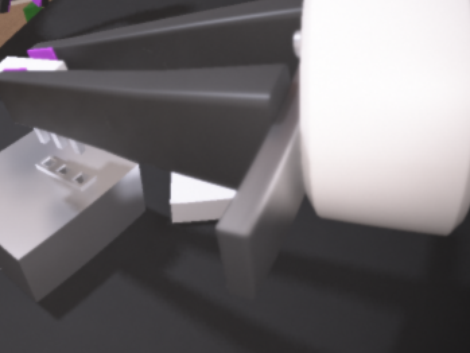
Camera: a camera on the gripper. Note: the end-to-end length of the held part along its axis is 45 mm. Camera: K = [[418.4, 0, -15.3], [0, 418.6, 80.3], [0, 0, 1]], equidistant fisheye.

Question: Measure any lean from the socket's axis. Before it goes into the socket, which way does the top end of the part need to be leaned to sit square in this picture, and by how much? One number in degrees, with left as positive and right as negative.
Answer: -7.7°
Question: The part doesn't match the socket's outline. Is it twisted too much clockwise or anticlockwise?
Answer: anticlockwise
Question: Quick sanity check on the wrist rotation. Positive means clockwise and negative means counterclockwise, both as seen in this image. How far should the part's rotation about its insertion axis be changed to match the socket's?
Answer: 4.9°
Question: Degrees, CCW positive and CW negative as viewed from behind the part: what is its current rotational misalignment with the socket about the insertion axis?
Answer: 4.9°
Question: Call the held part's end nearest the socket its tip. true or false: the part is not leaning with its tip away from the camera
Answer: false
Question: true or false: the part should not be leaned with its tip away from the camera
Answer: true
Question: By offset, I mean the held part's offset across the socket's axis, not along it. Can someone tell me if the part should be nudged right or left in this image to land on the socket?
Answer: It should be nudged left.
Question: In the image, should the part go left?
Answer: Yes
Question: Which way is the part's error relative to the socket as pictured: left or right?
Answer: Right
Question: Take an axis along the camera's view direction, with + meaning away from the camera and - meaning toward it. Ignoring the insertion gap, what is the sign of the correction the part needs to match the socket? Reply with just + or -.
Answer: -
